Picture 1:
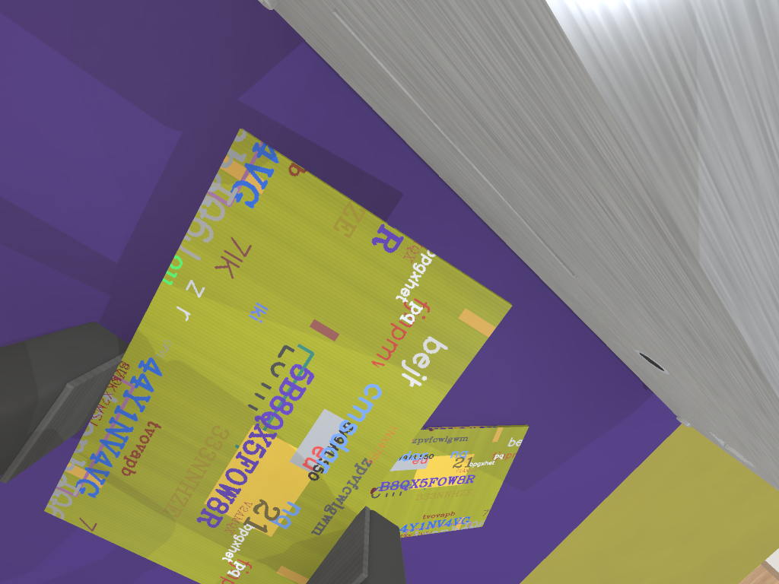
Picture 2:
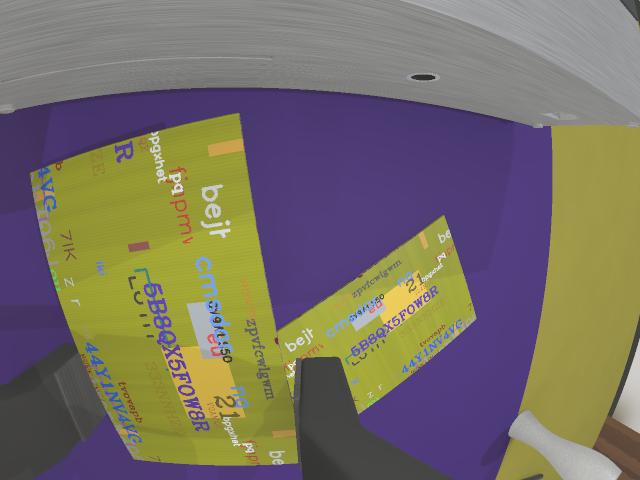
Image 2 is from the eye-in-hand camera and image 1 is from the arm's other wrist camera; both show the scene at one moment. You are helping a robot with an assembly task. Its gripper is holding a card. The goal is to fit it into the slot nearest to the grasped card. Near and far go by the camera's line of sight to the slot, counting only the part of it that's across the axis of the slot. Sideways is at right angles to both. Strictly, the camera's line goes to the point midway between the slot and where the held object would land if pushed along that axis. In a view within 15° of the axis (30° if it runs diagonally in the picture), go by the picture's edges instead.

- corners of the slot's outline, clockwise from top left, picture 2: (1, 81), (269, 56), (267, 58), (5, 82)

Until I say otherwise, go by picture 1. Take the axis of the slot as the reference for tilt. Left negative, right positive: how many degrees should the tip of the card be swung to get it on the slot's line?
7°

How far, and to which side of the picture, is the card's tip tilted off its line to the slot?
7° to the left
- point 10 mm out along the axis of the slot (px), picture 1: (438, 231)
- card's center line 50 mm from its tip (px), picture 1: (246, 441)

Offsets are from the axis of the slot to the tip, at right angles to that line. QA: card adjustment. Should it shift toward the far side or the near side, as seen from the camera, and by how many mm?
Near side, 7.5 mm
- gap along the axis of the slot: 1.42 cm
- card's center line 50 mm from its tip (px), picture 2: (169, 362)
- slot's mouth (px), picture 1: (484, 177)
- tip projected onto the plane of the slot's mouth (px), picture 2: (117, 76)
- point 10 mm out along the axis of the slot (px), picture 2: (124, 113)
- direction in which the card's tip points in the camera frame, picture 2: [-0.13, -0.96, -0.24]
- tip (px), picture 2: (115, 143)
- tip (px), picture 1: (384, 221)
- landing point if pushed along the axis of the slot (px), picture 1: (440, 153)
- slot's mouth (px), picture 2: (126, 60)

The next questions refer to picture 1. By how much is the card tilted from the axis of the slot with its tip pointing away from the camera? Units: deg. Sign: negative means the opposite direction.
-1

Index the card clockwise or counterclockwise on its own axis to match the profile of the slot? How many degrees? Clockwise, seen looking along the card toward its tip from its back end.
clockwise, 19 degrees

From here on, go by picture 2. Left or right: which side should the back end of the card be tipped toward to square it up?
Left

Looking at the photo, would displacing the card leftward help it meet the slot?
No

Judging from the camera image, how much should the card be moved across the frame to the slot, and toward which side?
1.7 mm toward the right
